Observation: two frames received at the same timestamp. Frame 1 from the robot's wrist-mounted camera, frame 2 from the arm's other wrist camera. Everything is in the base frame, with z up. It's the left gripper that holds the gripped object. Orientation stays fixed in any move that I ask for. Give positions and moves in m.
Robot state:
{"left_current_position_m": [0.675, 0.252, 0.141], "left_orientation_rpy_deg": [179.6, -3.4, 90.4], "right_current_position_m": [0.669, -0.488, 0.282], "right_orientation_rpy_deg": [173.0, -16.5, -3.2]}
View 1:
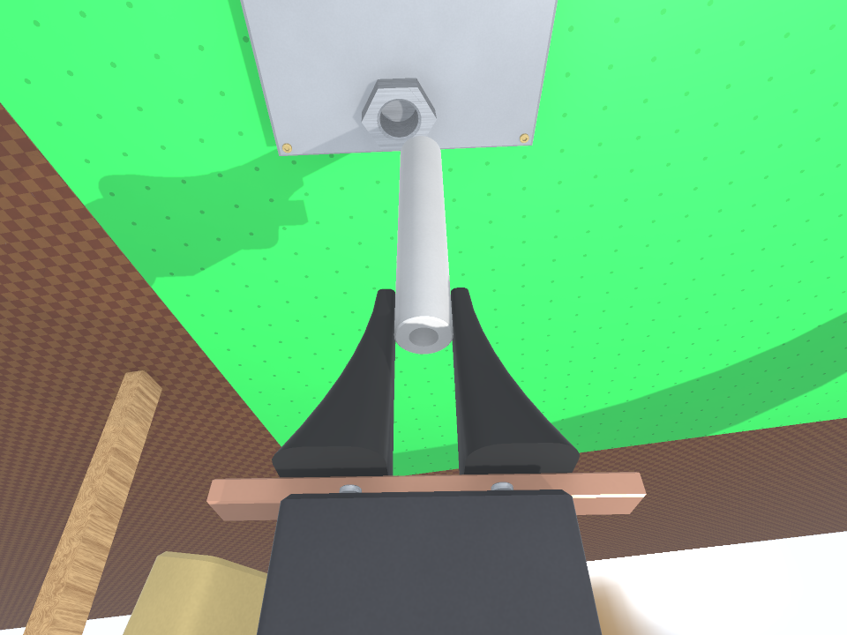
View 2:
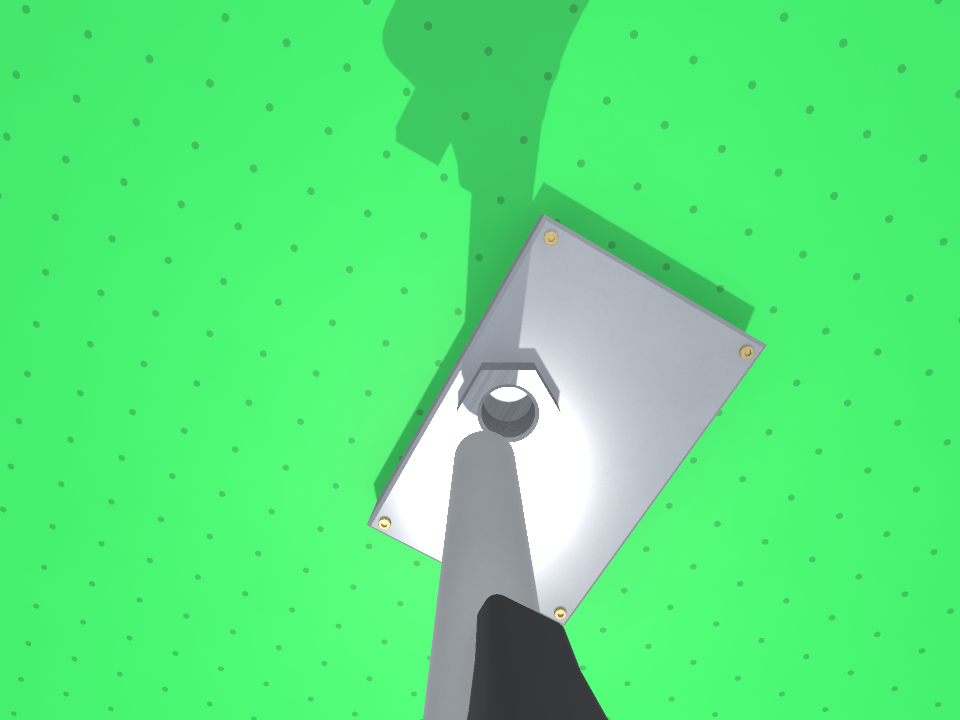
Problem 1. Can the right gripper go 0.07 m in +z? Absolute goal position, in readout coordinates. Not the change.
[0.669, -0.488, 0.352]
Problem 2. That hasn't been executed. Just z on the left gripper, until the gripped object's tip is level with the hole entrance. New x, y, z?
[0.675, 0.252, 0.117]
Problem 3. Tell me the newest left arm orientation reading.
[179.6, -3.4, 90.4]
